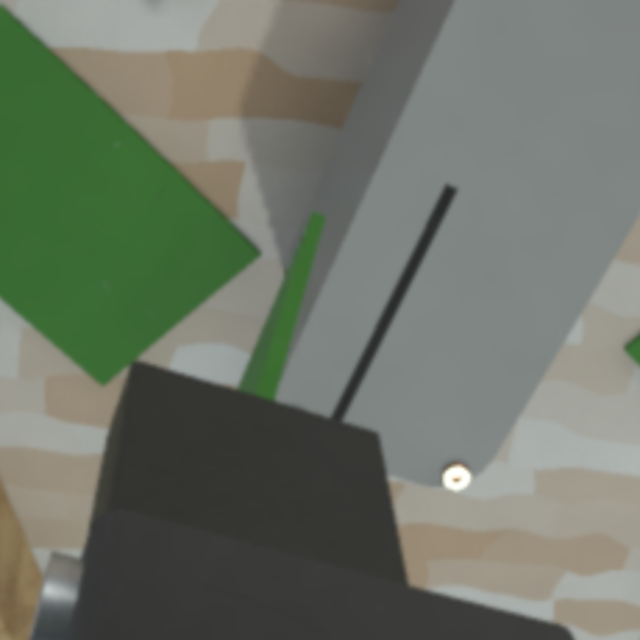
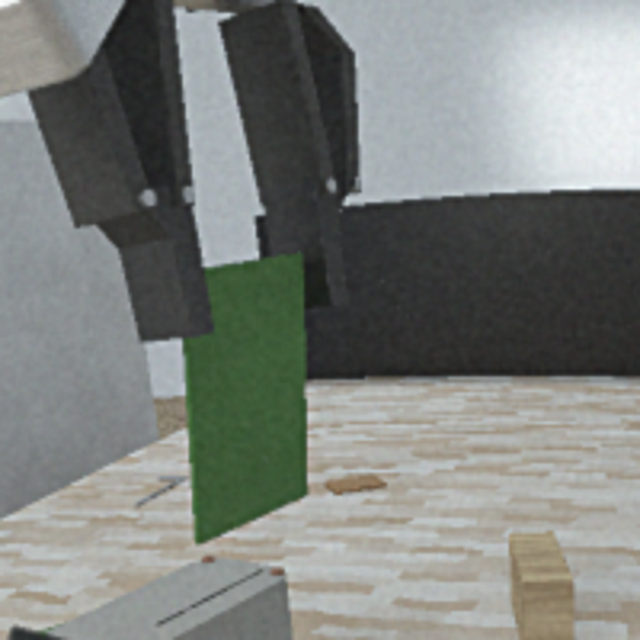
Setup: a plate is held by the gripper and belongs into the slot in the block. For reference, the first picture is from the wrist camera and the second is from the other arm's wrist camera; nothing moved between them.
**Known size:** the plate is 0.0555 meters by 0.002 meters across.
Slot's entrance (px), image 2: (212, 596)
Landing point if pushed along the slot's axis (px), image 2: (265, 606)
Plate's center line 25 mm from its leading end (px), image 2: (252, 445)
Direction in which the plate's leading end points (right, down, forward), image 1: [0.12, -0.59, 0.80]
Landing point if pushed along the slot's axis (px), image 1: (263, 276)
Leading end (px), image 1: (252, 367)
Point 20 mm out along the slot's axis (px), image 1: (392, 375)
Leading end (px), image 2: (254, 519)
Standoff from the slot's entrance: 31 mm
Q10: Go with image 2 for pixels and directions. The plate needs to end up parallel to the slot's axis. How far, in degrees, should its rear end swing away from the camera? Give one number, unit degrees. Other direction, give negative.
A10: 4.3
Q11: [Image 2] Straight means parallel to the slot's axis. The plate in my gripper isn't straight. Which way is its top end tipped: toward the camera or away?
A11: Toward the camera.
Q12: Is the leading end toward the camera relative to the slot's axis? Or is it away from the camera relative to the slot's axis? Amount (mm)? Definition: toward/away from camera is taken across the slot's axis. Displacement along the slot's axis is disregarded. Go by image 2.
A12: 16 mm toward
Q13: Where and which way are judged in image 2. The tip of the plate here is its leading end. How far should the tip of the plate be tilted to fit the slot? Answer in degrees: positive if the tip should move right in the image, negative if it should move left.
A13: +4.4°
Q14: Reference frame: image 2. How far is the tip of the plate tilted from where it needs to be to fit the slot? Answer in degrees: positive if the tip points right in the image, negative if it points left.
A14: -4.4°
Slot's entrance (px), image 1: (387, 317)
